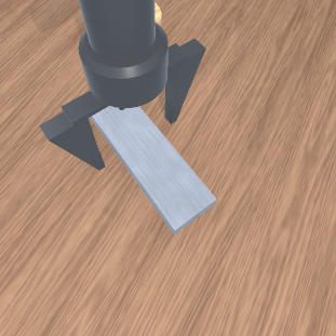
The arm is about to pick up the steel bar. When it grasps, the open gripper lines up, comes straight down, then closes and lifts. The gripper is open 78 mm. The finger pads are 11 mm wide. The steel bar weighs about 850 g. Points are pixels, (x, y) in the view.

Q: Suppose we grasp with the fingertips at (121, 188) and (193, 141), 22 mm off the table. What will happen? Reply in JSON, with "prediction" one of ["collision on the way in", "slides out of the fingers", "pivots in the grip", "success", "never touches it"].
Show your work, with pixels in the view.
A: Way in: clear.
Between the pads: nothing. They close 6 mm short of it.
Answer: {"prediction": "never touches it"}
